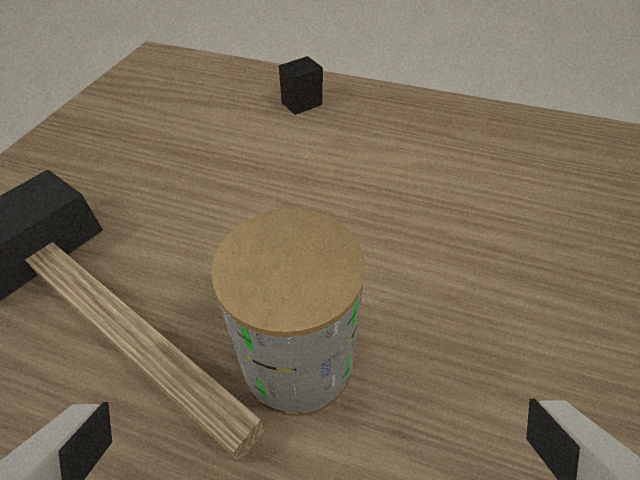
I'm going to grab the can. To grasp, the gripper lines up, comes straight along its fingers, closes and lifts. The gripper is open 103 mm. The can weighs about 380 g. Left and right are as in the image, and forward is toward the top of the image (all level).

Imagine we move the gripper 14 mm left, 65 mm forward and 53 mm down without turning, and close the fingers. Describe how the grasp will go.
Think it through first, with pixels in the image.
Open fingertips: (170, 305) and (403, 304)
Their height above the table: 112 mm
Way in: clear.
The fingers overlap it by 3 mm from their tips.
They meet a corner or a slope.
That's too steep for friction to hold.
Answer: It slips out as the fingers close.

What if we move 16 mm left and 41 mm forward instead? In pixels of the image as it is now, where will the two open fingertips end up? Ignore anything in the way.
(102, 285) and (435, 282)

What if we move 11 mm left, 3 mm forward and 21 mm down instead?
(103, 435) and (460, 432)

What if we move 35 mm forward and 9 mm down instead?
(157, 316) and (481, 314)

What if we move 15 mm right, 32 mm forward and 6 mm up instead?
(191, 299) and (552, 296)

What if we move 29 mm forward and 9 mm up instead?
(132, 299) and (506, 296)

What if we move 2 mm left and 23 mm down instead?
(133, 447) and (488, 444)
